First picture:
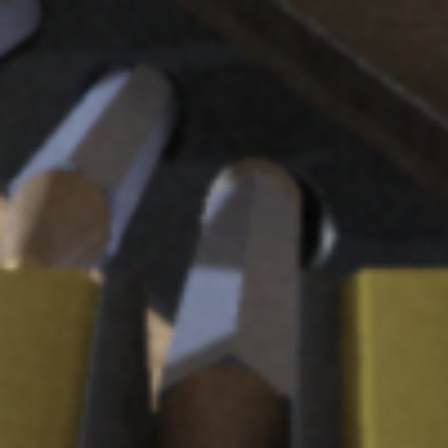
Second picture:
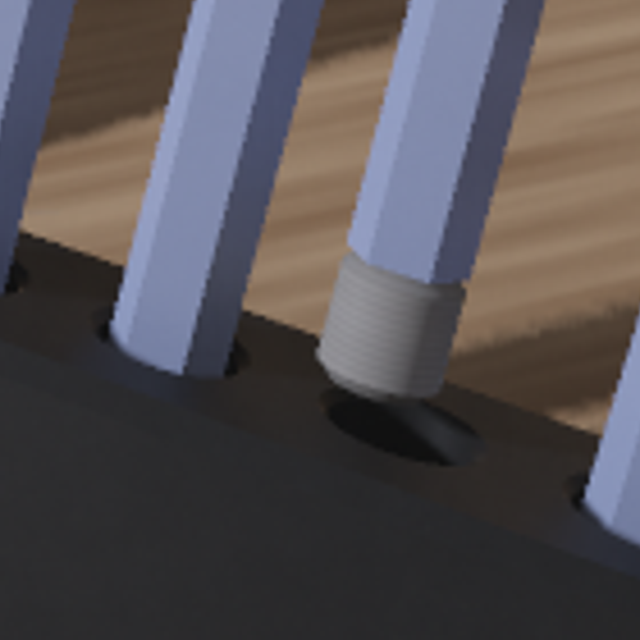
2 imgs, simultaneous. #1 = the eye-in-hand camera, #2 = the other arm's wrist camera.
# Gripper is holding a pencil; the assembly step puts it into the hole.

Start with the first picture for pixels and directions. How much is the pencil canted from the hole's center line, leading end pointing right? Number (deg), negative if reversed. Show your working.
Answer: Leading end at (254, 206)
50 mm back along its center line: (235, 348)
If it were straight, that would be at (226, 392)
The difference has a component of 8.6 px right
At about 16.64 px/mm, that's 8.6 / 16.64 = 0.5 mm
Its back end leans asin(0.5 / 50) = 1° that way, so its leading end points left
Answer: -1
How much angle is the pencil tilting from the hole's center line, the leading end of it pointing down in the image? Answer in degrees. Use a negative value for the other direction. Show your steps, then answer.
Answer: Leading end at (254, 206)
50 mm back along its center line: (235, 348)
If it were straight, that would be at (226, 392)
The difference has a component of 44.2 px up in the image
At about 18.31 px/mm, that's 44.2 / 18.31 = 2.4 mm
Its back end leans asin(2.4 / 50) = 3° that way, so its leading end points down in the image
Answer: 3
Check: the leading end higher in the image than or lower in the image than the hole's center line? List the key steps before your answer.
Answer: Leading end at (254, 206), hole at (271, 227)
Gap along the axis ≈ 1.7 mm
Pushed straight in, it lands at (255, 202)
Its miss has a component of 25.0 px up in the image
Scale that way ≈ 11.92 px/mm
Offset = 25.0 / 11.92 = 2.1 mm
Answer: higher
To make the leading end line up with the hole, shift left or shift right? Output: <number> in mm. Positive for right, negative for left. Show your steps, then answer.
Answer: Leading end at (254, 206), hole at (271, 227)
Gap along the axis ≈ 1.7 mm
Pushed straight in, it lands at (255, 202)
Its miss has a component of 16.8 px left
Scale that way ≈ 11.04 px/mm
Offset = 16.8 / 11.04 = 1.5 mm
Answer: 1.5
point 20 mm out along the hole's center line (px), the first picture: (265, 287)
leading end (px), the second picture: (375, 384)
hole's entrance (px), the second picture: (402, 424)
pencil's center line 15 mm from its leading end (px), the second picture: (431, 171)
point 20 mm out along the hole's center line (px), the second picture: (482, 141)
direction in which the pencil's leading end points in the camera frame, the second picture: [-0.21, 0.96, 0.17]
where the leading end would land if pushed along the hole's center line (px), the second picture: (368, 407)
